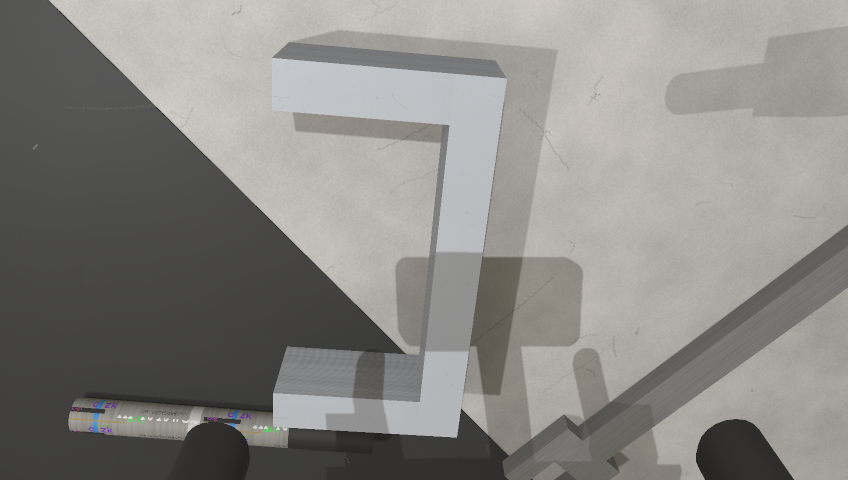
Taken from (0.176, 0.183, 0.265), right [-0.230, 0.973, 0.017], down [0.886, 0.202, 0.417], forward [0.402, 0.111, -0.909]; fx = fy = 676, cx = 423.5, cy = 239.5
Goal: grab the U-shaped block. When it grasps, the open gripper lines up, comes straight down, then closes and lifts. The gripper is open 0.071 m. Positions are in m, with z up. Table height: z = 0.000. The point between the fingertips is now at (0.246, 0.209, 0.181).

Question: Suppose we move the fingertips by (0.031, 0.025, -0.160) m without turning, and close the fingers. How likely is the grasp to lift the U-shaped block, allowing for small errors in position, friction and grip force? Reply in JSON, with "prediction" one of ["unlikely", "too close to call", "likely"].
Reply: {"prediction": "likely"}

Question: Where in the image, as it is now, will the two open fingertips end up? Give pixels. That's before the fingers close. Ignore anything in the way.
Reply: (392, 236) and (570, 236)

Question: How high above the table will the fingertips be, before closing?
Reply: 0.021 m

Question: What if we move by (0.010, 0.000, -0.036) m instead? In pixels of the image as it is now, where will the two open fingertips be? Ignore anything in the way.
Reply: (281, 363) and (613, 362)
